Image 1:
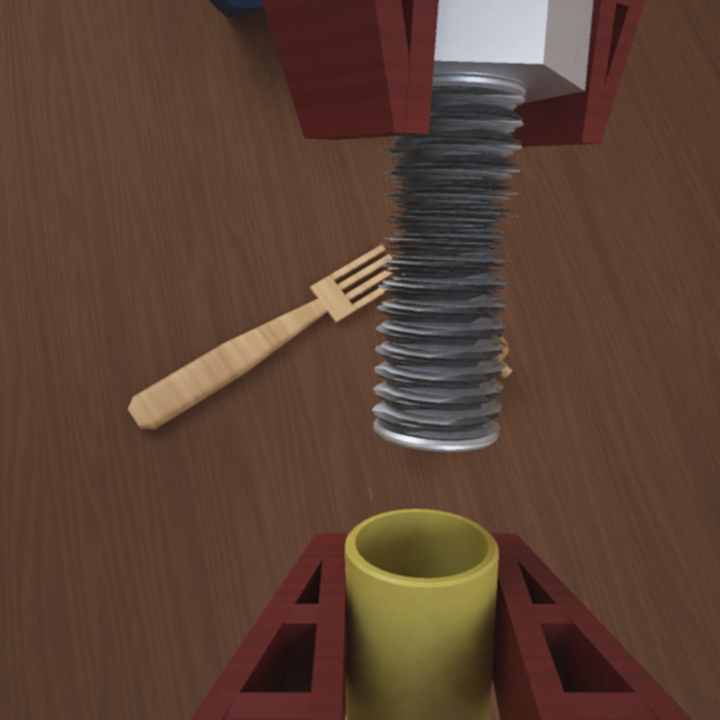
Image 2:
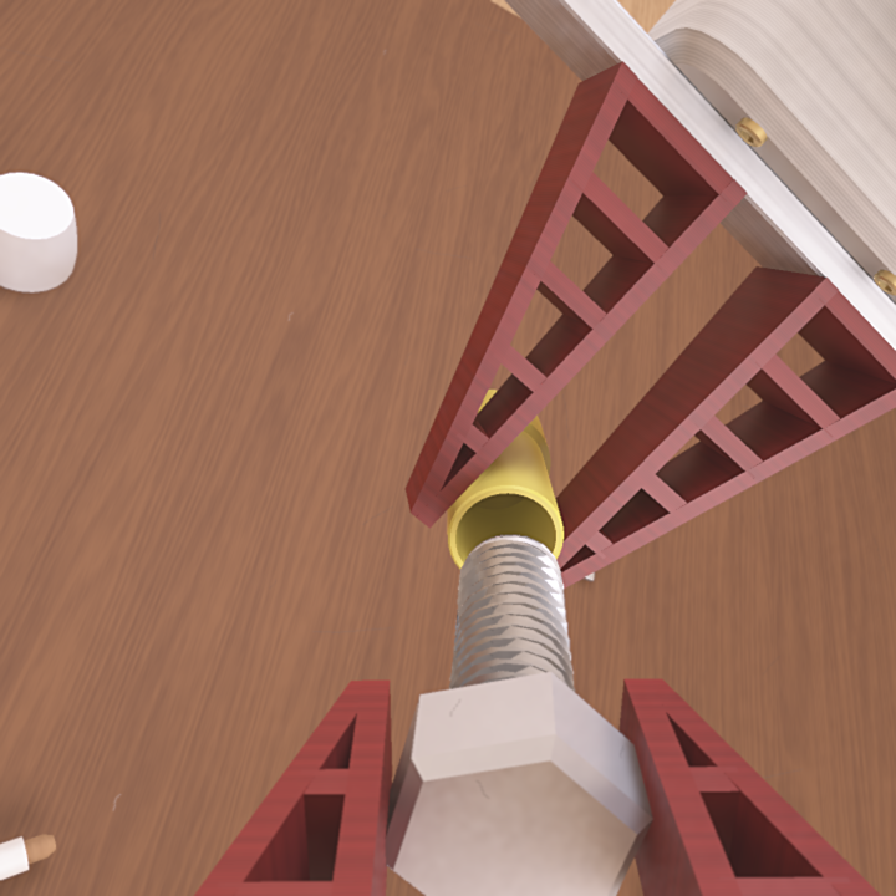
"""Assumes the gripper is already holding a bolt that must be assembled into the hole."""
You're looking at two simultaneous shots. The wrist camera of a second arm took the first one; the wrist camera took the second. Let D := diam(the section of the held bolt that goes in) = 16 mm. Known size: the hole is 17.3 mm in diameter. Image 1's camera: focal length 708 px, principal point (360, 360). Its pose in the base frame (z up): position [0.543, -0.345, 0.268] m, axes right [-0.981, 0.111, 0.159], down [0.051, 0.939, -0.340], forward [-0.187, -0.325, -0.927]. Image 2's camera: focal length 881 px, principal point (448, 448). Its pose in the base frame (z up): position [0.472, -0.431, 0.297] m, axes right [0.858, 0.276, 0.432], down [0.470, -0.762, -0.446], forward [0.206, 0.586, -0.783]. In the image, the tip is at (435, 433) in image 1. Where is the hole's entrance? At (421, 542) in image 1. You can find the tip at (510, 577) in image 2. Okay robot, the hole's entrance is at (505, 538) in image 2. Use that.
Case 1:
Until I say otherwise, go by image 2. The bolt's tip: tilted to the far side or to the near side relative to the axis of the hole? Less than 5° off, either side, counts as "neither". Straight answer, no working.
neither

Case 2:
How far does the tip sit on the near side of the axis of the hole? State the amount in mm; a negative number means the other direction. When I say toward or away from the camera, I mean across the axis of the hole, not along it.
1.6

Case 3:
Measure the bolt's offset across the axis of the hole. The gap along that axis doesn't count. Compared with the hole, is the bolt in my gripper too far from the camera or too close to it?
It's too close to the camera.

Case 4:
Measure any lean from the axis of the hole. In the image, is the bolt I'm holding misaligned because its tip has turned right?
Yes

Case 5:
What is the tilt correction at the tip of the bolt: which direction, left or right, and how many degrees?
Left, 4°
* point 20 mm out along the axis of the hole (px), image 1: (424, 395)
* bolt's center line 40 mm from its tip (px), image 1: (455, 94)
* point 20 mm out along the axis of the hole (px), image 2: (515, 602)
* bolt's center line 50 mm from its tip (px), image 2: (512, 837)
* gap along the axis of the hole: 15.4 mm
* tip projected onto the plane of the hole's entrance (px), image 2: (503, 530)
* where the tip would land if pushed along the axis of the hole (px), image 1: (432, 545)
